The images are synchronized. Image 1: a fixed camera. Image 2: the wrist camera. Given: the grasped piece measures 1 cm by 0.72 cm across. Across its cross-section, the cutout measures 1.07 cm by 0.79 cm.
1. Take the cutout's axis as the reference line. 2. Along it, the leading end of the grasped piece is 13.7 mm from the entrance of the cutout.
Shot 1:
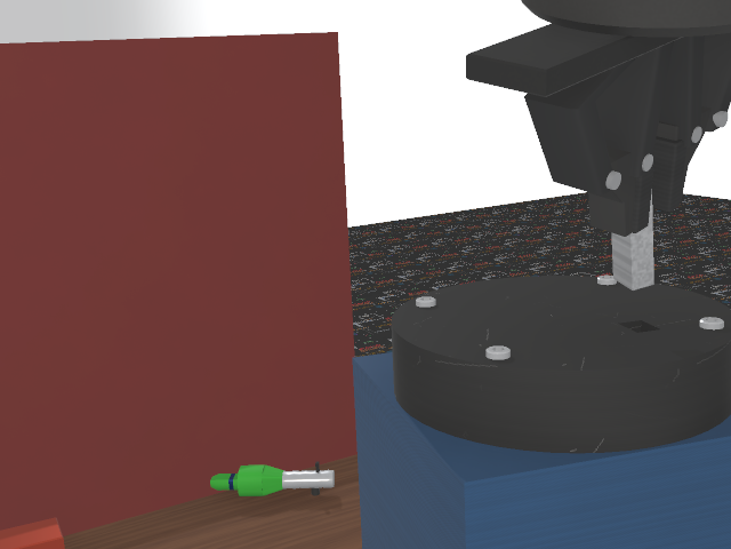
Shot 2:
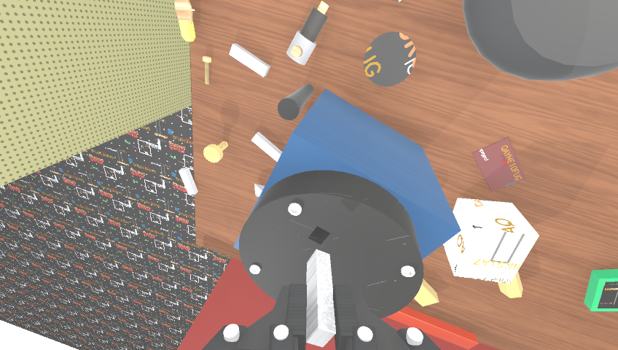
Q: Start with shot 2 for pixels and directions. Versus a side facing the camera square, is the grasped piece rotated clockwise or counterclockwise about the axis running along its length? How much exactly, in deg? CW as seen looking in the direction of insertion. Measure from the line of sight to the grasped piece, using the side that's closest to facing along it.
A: 29 degrees clockwise
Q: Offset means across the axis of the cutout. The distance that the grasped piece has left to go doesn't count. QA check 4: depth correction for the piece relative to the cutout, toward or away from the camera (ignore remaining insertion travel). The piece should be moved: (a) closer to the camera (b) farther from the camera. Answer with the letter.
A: a
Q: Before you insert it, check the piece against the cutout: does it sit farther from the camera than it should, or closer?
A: Farther
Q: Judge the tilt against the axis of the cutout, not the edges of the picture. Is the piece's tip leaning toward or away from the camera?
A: It's leaning away from the camera.
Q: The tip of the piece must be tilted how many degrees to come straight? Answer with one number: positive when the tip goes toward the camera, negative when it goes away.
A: +5°
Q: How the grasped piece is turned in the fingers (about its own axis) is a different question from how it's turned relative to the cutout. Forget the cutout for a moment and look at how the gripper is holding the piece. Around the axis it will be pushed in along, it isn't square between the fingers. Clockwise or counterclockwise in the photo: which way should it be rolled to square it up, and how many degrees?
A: counterclockwise, 25 degrees
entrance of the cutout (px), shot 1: (639, 326)
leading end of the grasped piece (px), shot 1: (633, 282)
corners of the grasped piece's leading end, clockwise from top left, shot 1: (613, 279), (634, 273), (654, 285), (632, 291)
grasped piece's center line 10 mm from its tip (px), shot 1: (632, 251)
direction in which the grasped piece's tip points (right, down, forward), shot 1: [0.14, 0.91, 0.40]
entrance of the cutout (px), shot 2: (318, 235)
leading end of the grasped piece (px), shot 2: (318, 258)
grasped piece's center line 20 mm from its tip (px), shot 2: (319, 295)
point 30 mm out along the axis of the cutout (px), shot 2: (306, 286)
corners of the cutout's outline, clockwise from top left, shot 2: (317, 226), (330, 233), (320, 244), (307, 237)
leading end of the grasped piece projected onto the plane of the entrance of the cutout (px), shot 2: (322, 237)
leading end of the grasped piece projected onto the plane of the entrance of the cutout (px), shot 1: (632, 327)
